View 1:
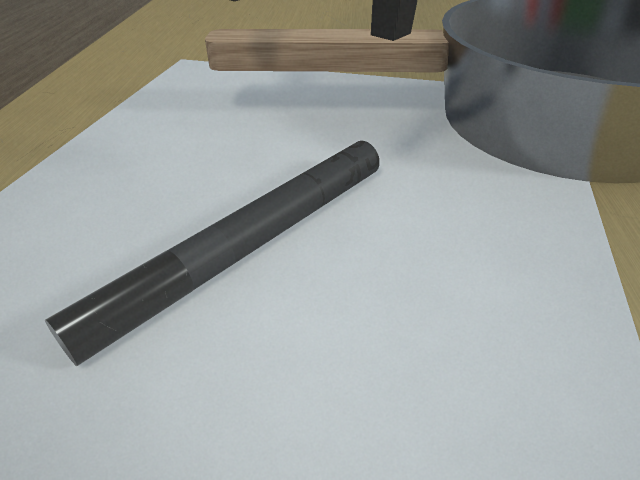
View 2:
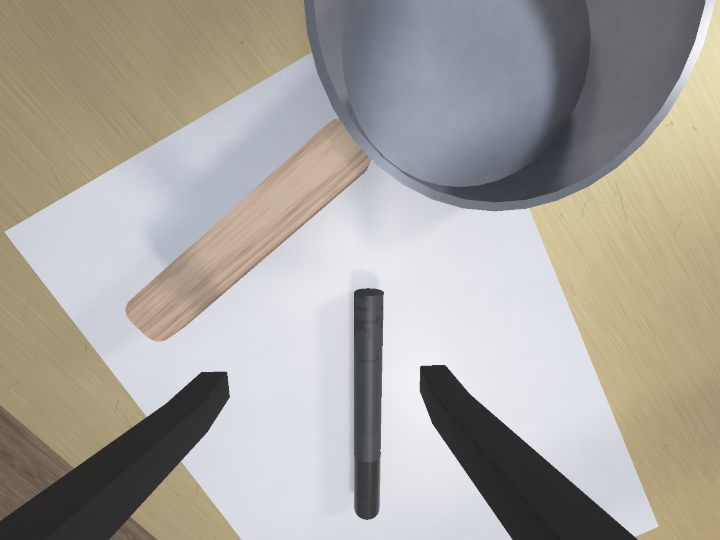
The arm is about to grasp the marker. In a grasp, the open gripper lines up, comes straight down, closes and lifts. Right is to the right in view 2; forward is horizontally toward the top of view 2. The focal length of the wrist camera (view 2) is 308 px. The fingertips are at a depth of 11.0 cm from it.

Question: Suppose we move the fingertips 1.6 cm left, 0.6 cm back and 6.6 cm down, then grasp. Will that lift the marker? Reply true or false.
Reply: false

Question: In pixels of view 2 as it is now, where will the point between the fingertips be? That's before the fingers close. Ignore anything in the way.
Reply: (306, 327)

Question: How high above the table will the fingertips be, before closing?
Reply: 0.3 cm

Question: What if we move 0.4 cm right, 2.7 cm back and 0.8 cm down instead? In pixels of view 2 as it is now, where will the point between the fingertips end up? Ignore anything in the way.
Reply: (337, 432)

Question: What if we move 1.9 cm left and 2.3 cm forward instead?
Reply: (267, 321)

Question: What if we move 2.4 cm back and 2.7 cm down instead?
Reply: (330, 396)

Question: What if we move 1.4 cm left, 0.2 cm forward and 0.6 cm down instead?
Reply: (289, 369)

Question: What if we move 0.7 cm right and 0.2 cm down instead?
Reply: (344, 378)
